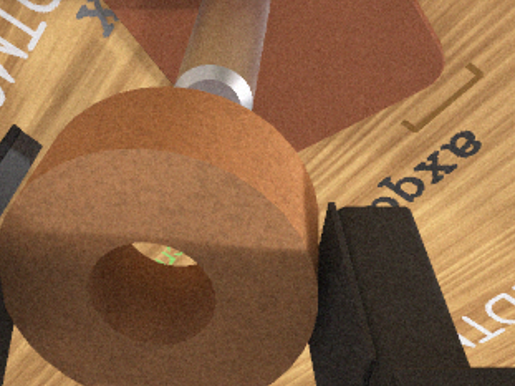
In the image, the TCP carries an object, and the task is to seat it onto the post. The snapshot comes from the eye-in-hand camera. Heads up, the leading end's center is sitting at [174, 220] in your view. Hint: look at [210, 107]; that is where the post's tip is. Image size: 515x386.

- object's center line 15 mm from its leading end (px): [157, 276]
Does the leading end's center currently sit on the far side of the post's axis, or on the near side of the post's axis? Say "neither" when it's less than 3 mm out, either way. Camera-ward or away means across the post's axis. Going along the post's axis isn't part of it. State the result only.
neither
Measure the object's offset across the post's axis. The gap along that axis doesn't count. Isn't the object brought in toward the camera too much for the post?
Yes
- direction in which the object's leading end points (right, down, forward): [0.18, -0.59, 0.79]
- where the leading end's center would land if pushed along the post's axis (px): [205, 100]
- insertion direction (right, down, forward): [0.18, -0.70, 0.69]
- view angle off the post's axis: 33°
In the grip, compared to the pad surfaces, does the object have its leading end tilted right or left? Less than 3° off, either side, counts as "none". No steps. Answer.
right
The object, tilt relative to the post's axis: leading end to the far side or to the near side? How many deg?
far side, 8°
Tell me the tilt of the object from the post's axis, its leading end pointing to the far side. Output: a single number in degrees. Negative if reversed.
8
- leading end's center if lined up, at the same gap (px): [180, 227]
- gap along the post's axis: 36.1 mm
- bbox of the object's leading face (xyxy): [38, 85, 318, 327]
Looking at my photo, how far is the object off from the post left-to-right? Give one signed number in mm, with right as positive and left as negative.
-1.3 mm
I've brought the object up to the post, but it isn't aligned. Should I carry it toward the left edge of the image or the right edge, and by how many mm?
The right edge, 1.3 mm
